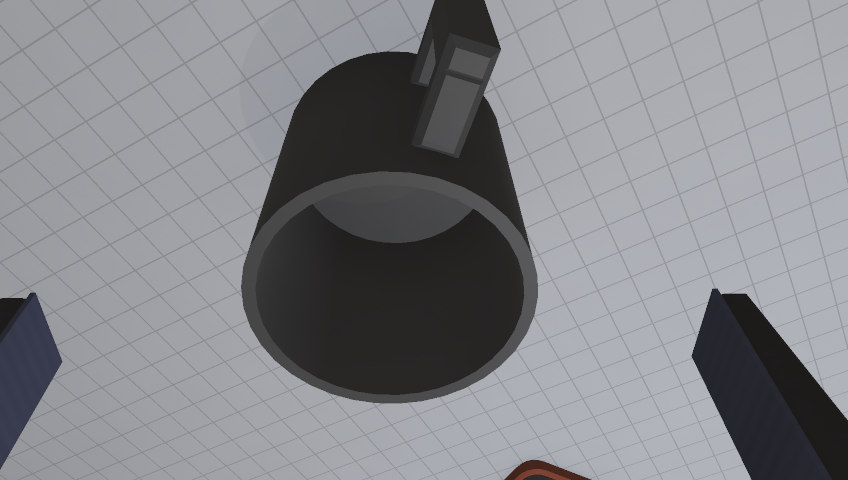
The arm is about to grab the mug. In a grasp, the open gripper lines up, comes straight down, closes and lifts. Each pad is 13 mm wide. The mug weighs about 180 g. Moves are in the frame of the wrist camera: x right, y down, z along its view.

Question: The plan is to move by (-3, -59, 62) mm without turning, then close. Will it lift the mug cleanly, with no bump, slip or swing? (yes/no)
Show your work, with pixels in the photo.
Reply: Open fingertips: (187, 32) and (581, 33)
Their height above the table: 56 mm
Way in: clear.
The fingers overlap it by 10 mm from their tips.
Width at the pads: 12 mm
Once gripped, the pads press on it head-on.
Weight: about 180 g
Center of mass: (399, 190), 55 mm horizontally from the middle of where it's gripped
The pads can hold that.
Answer: yes

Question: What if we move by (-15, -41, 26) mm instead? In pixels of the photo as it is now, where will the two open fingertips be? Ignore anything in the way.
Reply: (44, 70) and (559, 71)

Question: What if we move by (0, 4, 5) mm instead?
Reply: (67, 348) and (688, 343)

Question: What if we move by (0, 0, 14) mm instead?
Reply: (97, 316) and (666, 312)
